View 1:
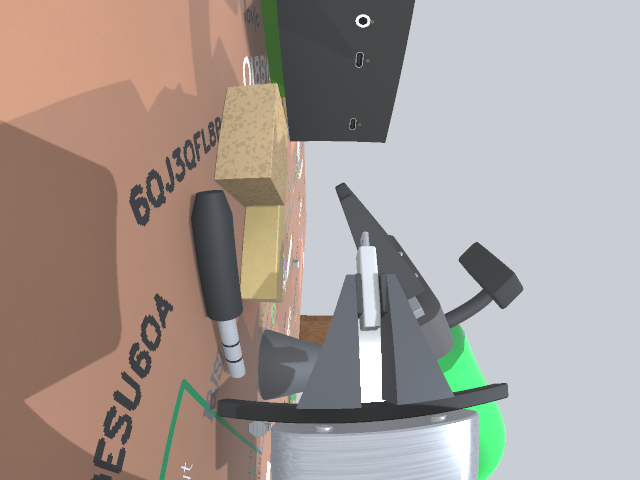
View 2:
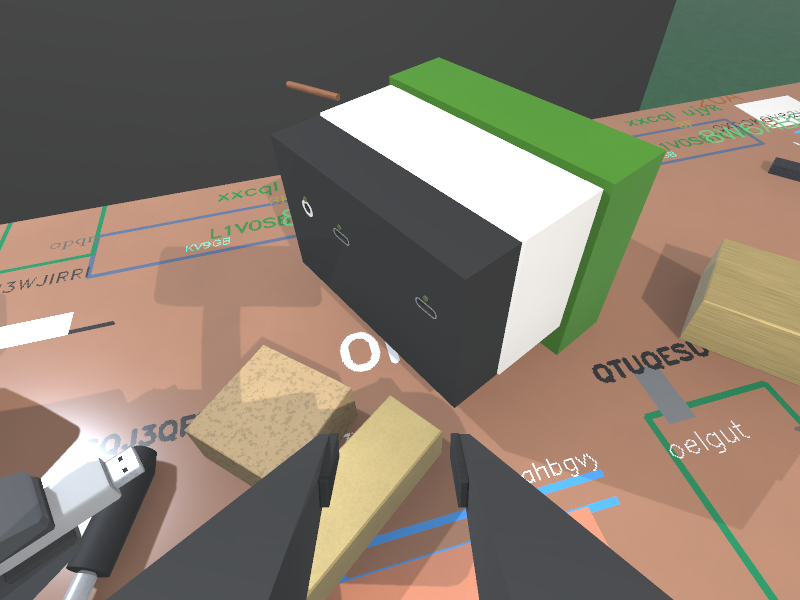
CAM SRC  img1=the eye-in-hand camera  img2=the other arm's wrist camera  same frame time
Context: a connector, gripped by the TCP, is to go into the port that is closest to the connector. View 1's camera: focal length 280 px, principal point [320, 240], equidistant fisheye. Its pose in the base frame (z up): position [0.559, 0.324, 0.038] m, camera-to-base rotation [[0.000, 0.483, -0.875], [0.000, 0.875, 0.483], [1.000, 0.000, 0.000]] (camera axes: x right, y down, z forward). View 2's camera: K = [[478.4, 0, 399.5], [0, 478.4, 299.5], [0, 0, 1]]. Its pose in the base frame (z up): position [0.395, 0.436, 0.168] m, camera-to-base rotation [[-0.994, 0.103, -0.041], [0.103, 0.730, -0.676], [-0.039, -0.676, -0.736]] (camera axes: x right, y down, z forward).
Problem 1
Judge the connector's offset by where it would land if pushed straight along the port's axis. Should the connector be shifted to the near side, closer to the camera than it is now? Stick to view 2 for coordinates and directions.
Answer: Yes
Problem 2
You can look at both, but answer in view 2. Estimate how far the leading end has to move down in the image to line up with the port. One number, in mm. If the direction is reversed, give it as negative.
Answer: 8.1
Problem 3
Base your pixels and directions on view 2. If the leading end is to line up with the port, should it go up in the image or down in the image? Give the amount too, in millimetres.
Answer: Down, 8.1 mm
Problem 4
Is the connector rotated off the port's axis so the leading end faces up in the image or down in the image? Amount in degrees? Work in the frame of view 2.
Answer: 0°
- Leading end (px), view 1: [364, 236]
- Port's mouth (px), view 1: [352, 124]
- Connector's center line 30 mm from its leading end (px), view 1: [369, 308]
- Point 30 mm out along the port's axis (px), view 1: [356, 157]
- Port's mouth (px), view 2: [425, 308]
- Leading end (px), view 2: [138, 458]
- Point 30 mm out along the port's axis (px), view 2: [345, 361]
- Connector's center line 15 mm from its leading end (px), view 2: [75, 497]
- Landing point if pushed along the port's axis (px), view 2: [402, 292]
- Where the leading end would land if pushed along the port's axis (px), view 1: [350, 109]
